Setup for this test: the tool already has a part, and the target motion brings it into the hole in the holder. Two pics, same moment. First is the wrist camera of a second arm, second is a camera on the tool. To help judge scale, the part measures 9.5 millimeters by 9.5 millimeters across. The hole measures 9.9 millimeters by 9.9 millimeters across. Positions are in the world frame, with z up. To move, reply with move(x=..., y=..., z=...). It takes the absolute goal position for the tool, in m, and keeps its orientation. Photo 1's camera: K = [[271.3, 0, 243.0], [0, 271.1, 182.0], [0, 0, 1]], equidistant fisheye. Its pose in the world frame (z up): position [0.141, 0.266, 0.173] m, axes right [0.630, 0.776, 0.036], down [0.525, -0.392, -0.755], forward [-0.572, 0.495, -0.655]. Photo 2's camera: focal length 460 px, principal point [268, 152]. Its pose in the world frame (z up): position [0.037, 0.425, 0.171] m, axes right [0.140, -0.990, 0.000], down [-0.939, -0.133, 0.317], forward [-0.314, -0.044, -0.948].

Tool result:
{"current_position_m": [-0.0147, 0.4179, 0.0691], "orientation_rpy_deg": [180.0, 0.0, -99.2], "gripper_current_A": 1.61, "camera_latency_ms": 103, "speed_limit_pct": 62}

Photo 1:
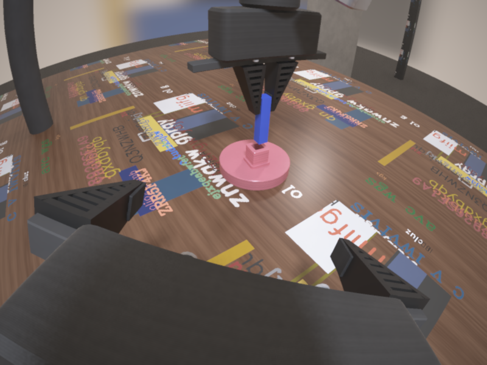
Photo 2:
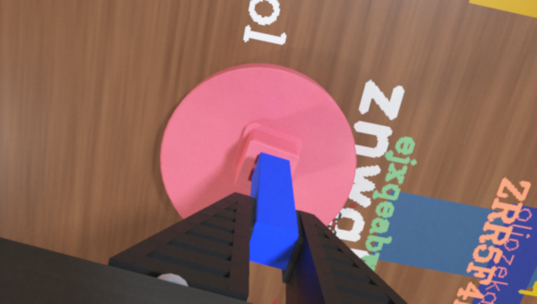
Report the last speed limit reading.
62%

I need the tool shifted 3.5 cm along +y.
move(x=-0.0147, y=0.4529, z=0.0691)

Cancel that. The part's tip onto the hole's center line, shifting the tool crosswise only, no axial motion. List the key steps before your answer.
Now at [-0.0147, 0.4179, 0.0691]
Move by [-0.0041, 0.0007, 0.0000]
x: -0.0147 - 0.0041 = -0.0188
y: 0.4179 + 0.0007 = 0.4186
z: 0.0691 + 0.0000 = 0.0691
Answer: move(x=-0.0188, y=0.4186, z=0.0691)
